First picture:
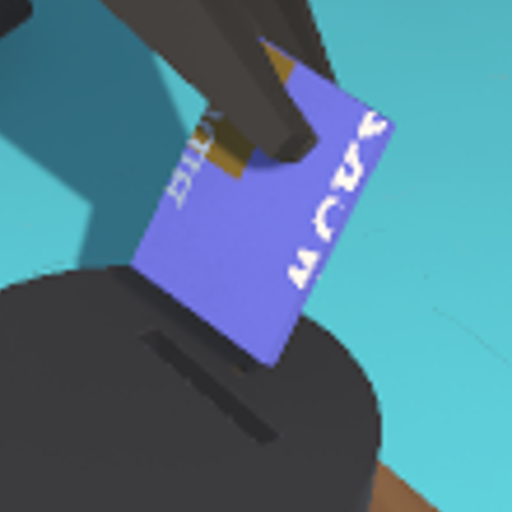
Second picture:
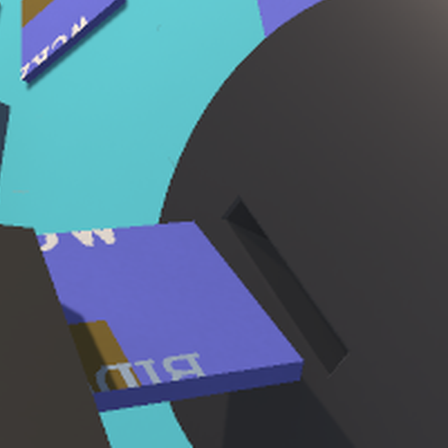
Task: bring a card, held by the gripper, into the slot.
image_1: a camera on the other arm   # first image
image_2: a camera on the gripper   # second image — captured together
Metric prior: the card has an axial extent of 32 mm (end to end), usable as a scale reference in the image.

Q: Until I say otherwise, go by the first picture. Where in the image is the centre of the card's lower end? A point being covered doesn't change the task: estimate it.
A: [200, 314]
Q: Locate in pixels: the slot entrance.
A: [207, 382]
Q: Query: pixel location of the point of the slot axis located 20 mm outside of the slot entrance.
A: [221, 247]
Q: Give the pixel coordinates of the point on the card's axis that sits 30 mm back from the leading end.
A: [310, 91]
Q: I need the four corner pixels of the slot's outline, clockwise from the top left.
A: [137, 333], [157, 326], [281, 434], [261, 443]
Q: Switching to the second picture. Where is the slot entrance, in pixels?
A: [279, 278]
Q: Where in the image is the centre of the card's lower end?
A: [243, 292]
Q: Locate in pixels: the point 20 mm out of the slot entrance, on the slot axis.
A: [145, 217]
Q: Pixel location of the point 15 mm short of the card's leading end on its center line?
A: [107, 309]
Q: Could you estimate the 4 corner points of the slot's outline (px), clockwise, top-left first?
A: [238, 198], [346, 351], [327, 374], [223, 218]
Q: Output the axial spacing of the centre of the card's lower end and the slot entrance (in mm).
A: 7.2 mm
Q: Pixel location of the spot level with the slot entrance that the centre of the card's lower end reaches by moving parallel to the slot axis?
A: [289, 313]
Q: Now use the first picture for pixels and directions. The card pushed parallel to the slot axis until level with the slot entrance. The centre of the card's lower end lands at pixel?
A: [195, 362]
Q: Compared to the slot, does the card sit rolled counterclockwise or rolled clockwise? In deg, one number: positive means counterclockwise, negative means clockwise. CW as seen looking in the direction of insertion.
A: 6
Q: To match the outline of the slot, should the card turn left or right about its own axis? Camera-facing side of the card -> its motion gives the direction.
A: left
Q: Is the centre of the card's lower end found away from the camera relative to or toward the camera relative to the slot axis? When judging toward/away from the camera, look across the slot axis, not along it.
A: away
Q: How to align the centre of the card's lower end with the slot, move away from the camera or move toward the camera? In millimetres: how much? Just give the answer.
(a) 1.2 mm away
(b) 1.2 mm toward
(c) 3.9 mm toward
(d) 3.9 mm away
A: c
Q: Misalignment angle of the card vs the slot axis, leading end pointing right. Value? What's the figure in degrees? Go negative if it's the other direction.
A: -20
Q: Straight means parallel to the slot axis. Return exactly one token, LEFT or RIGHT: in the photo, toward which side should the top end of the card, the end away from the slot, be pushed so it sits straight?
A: LEFT
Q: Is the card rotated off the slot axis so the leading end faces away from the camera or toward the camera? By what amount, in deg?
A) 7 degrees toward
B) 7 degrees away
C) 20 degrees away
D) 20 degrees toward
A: D
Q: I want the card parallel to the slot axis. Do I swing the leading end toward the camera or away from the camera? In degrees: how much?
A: away, 20 degrees
